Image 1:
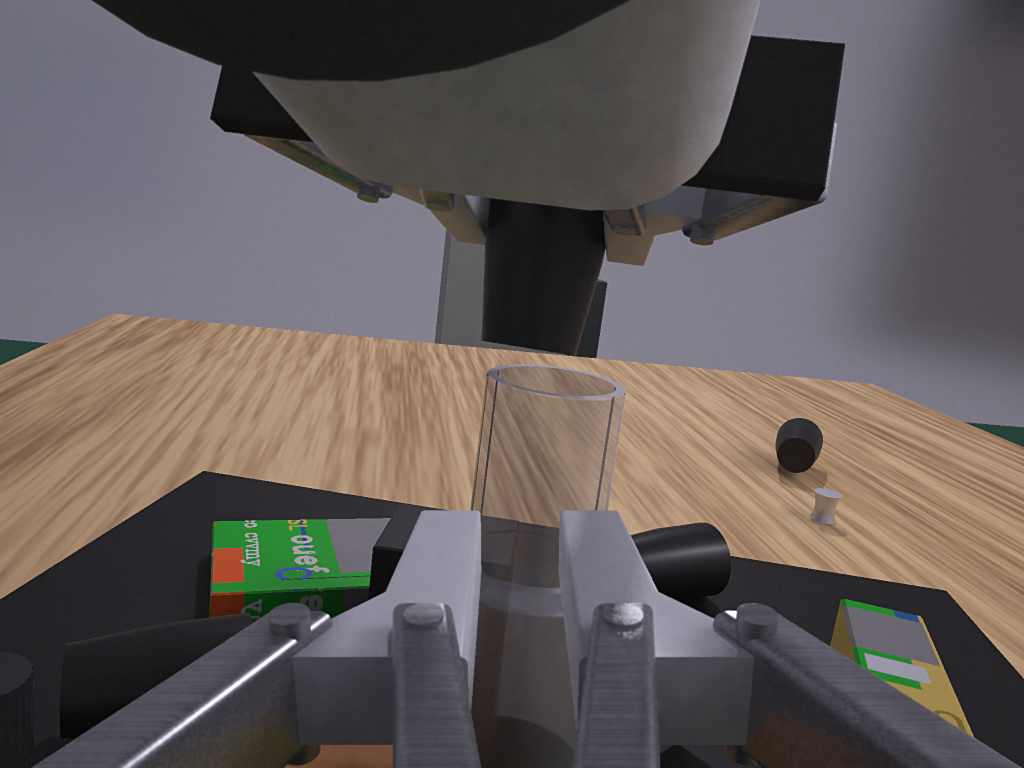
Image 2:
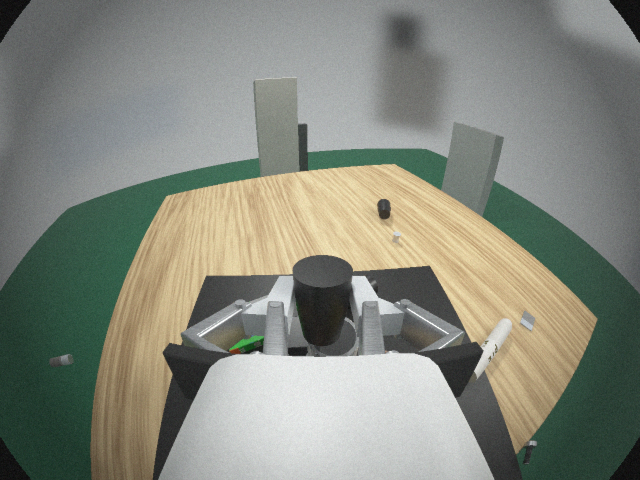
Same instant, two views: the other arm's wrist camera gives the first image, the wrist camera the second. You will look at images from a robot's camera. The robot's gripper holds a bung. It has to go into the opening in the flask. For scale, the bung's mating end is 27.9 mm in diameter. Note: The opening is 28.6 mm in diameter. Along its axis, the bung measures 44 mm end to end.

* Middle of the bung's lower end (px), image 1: (528, 348)
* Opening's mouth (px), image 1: (556, 380)
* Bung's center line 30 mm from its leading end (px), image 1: (548, 222)
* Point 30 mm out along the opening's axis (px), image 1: (573, 253)
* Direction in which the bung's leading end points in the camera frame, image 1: [-0.16, 0.99, 0.04]
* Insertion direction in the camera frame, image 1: [-0.12, 0.97, 0.22]
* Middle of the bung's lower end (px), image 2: (321, 332)
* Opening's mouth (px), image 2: (333, 335)
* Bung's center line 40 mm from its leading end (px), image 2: (322, 276)
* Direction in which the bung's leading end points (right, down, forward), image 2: [-0.01, 0.91, 0.42]
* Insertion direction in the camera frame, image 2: [0.00, 0.82, 0.58]
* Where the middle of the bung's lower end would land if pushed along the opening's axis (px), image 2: (321, 337)
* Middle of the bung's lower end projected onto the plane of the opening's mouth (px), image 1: (524, 376)

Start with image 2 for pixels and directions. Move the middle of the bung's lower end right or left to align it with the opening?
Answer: Right

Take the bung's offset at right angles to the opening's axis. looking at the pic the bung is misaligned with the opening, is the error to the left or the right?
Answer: to the left

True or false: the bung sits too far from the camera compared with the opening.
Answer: False

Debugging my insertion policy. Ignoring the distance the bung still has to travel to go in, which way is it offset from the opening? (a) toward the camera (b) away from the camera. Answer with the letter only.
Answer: a

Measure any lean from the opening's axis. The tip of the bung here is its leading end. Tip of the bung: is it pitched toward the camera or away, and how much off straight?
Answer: Toward, 11°

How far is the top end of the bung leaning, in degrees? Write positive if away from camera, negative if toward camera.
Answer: +11°
